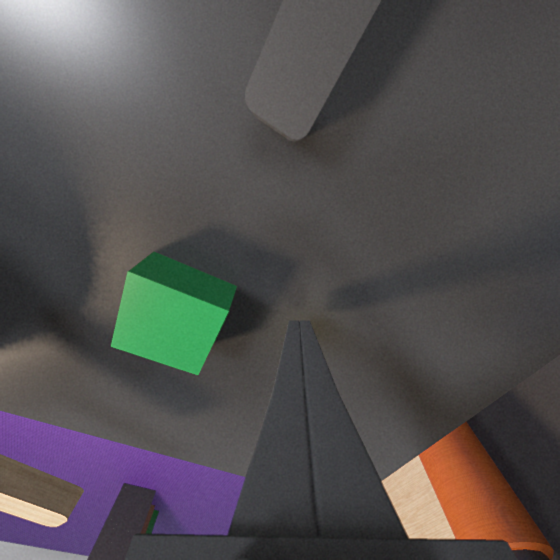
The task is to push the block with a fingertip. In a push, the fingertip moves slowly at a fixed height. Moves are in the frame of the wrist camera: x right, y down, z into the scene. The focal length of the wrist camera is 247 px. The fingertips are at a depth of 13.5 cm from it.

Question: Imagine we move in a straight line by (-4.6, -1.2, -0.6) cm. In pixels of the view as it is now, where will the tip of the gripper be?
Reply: (210, 308)

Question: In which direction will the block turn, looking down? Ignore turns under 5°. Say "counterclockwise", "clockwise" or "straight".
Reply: counterclockwise
